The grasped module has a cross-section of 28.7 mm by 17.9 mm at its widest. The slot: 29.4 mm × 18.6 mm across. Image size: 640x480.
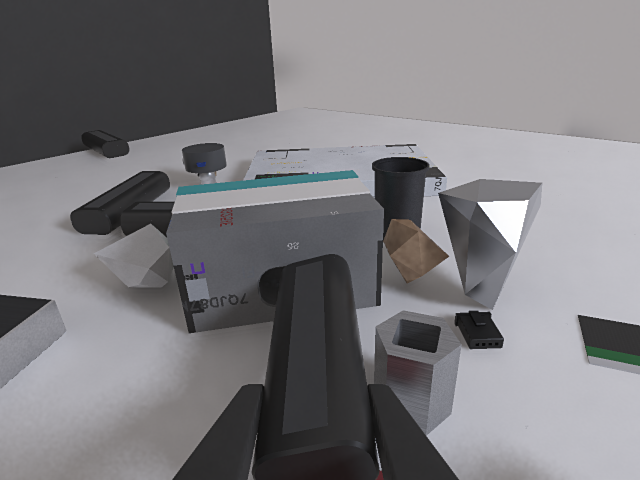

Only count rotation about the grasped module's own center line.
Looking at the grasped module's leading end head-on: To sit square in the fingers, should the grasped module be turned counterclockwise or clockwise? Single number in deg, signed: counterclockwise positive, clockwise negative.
16
